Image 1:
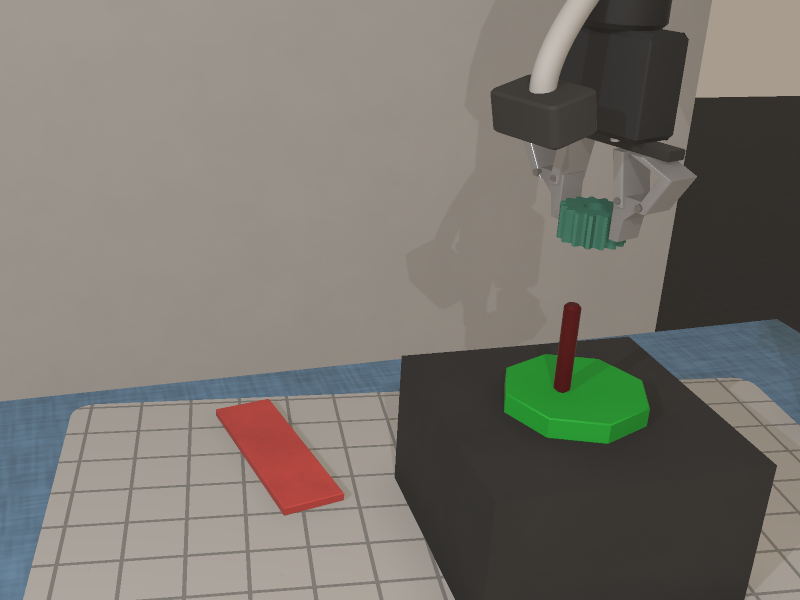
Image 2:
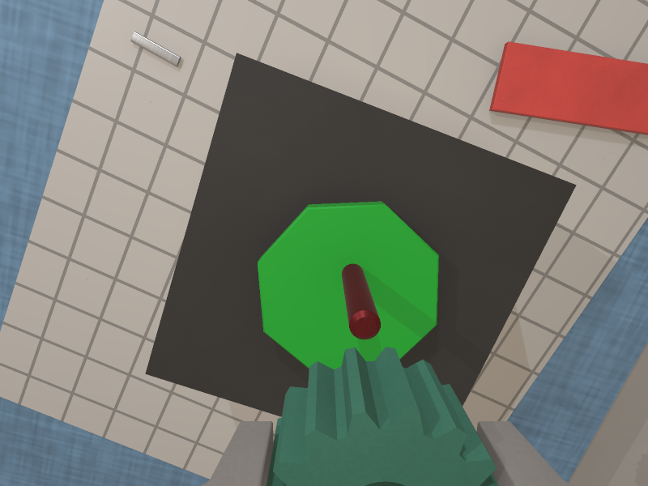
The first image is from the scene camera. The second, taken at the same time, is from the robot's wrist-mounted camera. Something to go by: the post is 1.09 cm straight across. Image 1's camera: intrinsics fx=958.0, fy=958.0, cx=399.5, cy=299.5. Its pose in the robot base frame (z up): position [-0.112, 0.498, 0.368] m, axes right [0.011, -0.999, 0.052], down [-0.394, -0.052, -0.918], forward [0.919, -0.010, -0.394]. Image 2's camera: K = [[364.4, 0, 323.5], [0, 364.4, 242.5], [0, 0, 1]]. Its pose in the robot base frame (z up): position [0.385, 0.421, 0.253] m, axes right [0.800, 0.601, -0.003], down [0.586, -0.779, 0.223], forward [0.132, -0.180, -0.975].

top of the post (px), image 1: (573, 304)
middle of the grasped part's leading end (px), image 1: (590, 238)
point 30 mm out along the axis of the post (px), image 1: (579, 258)
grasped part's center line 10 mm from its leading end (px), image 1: (592, 222)
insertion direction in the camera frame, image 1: [-0.05, 0.92, 0.39]
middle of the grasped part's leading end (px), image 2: (369, 429)
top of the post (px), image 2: (365, 327)
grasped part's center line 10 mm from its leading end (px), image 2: (375, 466)
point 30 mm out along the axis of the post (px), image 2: (378, 380)
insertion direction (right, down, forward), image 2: [0.00, -0.22, 0.97]
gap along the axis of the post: 43.4 mm
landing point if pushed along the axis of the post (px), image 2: (354, 336)
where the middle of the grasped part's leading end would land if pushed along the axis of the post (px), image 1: (581, 305)
